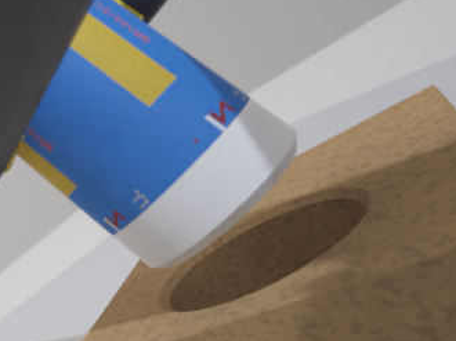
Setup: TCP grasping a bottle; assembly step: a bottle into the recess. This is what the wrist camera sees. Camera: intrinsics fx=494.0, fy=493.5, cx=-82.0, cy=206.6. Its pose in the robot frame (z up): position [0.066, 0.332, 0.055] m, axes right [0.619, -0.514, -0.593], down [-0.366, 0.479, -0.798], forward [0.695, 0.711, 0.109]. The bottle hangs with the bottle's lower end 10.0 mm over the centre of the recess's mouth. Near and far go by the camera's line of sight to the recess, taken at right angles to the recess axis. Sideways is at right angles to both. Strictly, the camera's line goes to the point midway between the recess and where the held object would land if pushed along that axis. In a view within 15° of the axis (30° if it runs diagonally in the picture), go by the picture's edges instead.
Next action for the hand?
Tilt the bottle's top 12° right and 2° closer to the camera, pivoting on its lower end. Shift the bottle 1.0 mm left and 2.7 mm farther from the camera. Then slide it straight in.

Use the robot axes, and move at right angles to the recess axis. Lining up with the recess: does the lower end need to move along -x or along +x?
+x

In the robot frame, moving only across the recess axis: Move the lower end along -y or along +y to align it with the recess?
+y

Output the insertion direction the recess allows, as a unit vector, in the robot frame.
[0.00, 0.00, -1.00]

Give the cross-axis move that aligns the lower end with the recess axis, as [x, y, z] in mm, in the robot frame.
[2.2, 1.9, 0.0]

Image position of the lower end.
(224, 208)

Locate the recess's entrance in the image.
(251, 249)

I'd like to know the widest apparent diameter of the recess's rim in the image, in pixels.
218

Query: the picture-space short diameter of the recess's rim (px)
63

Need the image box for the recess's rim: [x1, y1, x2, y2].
[165, 192, 359, 306]

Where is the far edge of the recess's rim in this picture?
(234, 229)

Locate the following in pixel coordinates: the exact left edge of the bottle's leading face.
(163, 263)

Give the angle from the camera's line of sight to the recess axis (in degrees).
73

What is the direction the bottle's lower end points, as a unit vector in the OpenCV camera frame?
[0.71, 0.67, -0.23]

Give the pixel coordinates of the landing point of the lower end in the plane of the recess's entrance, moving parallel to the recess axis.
(259, 250)
